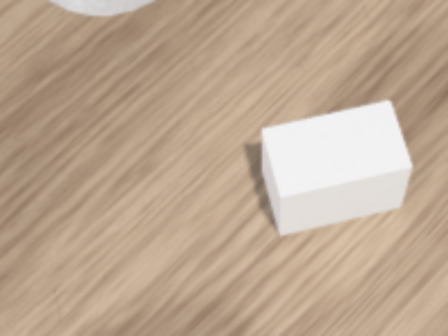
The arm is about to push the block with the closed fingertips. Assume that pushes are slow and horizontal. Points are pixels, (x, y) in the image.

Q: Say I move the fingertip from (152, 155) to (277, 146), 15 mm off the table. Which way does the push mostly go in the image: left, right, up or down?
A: right

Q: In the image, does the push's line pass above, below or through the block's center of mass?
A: Above it

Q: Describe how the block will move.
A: It slides, and turns clockwise by about 5° (seen from above).
